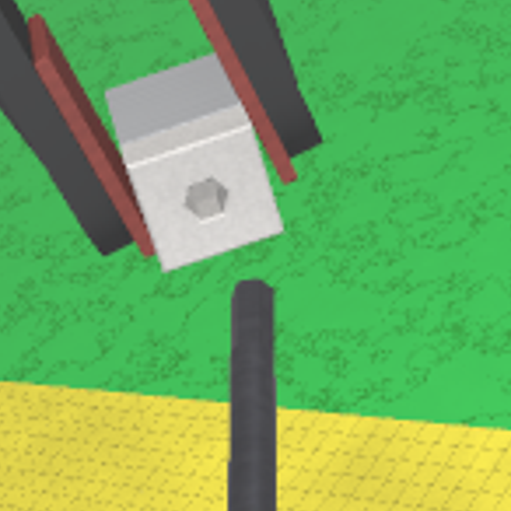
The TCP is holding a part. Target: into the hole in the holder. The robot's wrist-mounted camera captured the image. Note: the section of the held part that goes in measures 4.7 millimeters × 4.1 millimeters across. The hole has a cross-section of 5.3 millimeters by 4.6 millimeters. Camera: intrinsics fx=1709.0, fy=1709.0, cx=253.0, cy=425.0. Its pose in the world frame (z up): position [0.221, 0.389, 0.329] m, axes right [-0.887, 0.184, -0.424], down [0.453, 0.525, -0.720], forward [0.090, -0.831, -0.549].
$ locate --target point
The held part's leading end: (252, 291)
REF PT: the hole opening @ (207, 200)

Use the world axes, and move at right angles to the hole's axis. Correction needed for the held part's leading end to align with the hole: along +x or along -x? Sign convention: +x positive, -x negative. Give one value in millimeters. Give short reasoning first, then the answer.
Move right ≈ -1.1 mm, along [-0.99, 0.00, -0.12]
Move to the far side ≈ 0.5 mm, along [0.12, 0.03, -0.99]
x: -1.1 × -0.99 + 0.5 × 0.12 = 1.1 mm
Answer: 1.1
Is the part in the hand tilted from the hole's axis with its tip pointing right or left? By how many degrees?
14° right
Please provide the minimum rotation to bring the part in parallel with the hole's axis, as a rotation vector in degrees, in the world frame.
[11, -1, 16]
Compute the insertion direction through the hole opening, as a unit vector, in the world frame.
[0.00, -1.00, -0.03]
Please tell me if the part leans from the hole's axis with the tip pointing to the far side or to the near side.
Near side
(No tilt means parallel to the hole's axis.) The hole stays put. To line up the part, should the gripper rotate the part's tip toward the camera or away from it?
Rotate the tip 13° away from the camera.
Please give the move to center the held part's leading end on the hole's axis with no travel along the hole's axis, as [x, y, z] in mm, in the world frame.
[1.2, 0.0, -0.4]
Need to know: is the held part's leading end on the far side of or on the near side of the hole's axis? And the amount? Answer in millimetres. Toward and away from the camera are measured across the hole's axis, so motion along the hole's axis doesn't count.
0.5 mm to the near side
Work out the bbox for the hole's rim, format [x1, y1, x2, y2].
[186, 181, 227, 220]
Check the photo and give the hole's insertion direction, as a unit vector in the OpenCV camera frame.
[-0.17, -0.50, 0.85]
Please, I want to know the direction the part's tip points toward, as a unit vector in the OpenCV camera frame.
[0.00, -0.73, 0.68]
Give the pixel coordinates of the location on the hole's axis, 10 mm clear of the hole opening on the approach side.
(219, 234)
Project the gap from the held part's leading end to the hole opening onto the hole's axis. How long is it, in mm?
26.9 mm
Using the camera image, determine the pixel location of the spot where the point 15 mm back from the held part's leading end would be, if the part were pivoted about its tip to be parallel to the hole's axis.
(278, 357)
